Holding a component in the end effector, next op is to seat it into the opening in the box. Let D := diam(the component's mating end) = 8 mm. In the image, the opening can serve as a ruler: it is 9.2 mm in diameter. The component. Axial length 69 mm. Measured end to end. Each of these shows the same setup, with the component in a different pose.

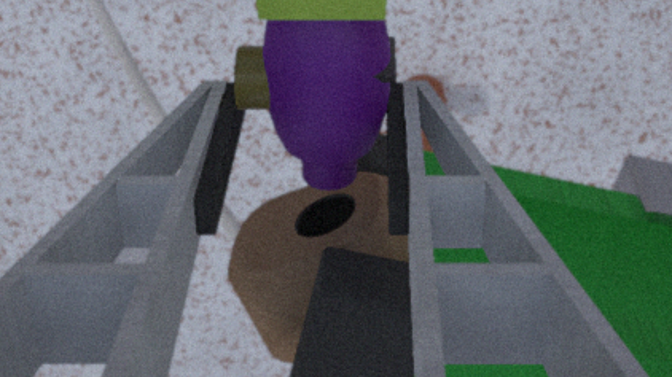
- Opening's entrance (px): (325, 214)
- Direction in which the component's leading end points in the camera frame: [0.00, 0.90, 0.43]
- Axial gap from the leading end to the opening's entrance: 6.0 mm

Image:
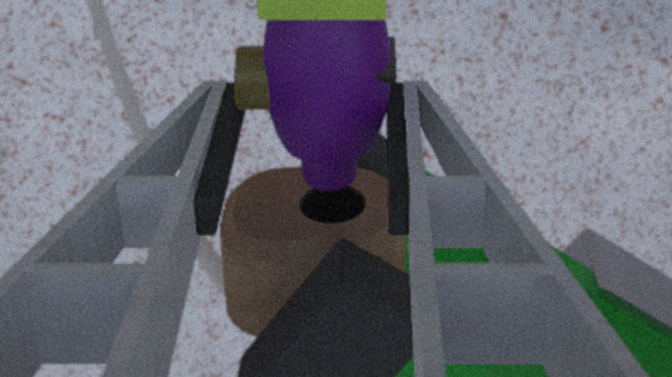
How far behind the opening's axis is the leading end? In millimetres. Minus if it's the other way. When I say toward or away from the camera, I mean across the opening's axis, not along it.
0.0
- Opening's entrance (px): (332, 203)
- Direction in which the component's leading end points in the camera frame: [0.00, 0.90, 0.43]
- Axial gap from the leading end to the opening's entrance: 4.9 mm

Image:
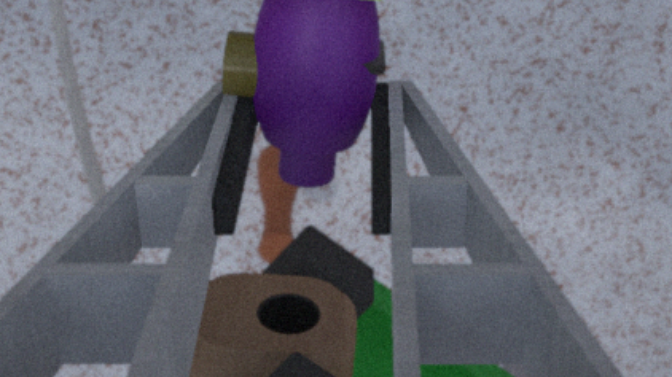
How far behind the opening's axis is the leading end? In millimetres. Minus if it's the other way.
-2.1
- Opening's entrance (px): (288, 313)
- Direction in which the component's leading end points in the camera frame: [-0.09, 0.96, 0.27]
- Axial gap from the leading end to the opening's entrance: 25.6 mm

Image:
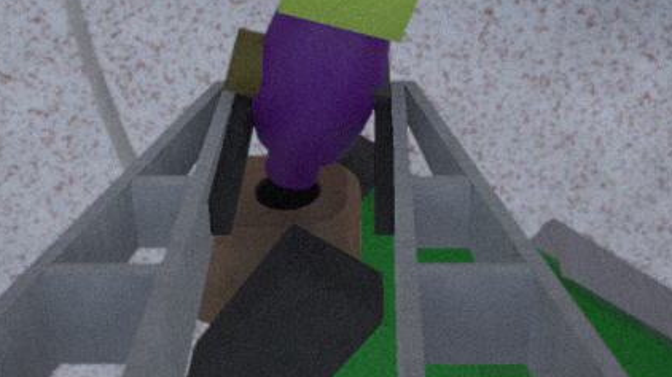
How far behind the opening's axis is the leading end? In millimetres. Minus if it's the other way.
-0.2
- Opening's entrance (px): (287, 190)
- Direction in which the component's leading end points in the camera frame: [-0.27, 0.86, 0.42]
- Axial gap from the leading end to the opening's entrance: 3.1 mm

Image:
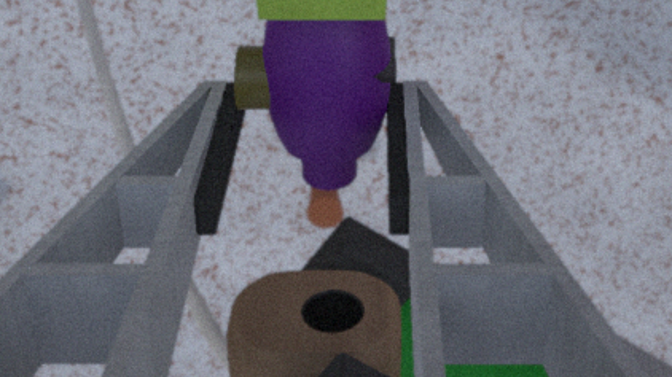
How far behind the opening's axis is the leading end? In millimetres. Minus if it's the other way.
0.0
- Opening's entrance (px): (332, 310)
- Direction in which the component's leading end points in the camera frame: [0.00, 0.90, 0.43]
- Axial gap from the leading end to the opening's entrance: 25.0 mm

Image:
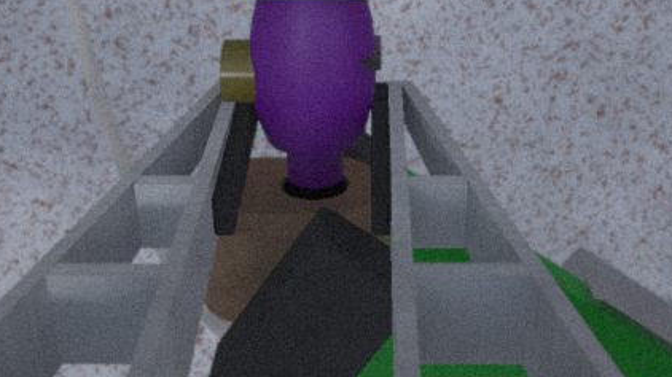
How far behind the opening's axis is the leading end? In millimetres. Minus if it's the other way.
0.0
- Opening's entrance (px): (315, 184)
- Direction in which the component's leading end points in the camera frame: [0.00, 0.96, 0.29]
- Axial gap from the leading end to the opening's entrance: 1.3 mm

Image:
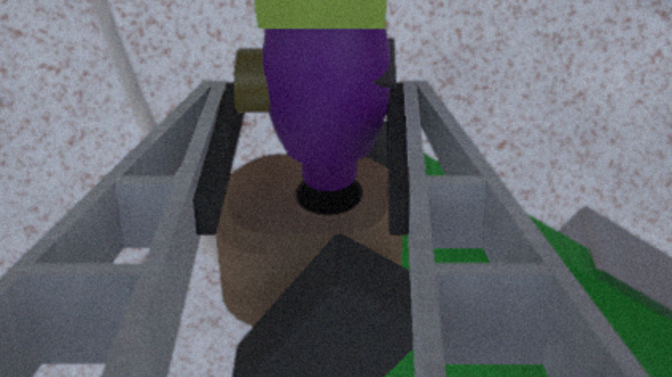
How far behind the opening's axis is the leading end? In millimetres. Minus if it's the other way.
1.5
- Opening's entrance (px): (329, 193)
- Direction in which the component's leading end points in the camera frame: [0.00, 0.88, 0.48]
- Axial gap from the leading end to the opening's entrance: 2.2 mm

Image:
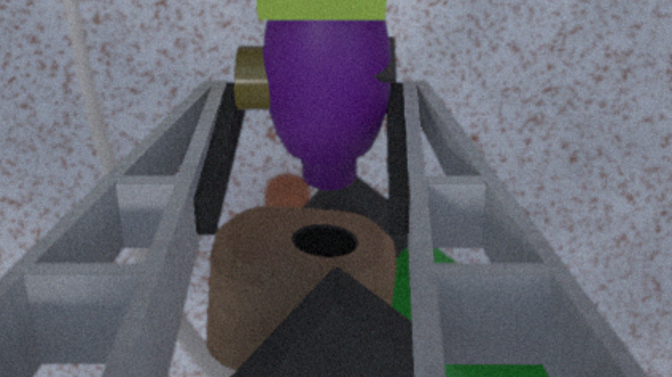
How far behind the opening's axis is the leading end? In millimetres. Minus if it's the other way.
0.5
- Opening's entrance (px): (325, 240)
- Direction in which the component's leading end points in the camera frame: [0.00, 0.90, 0.43]
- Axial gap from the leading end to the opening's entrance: 10.2 mm
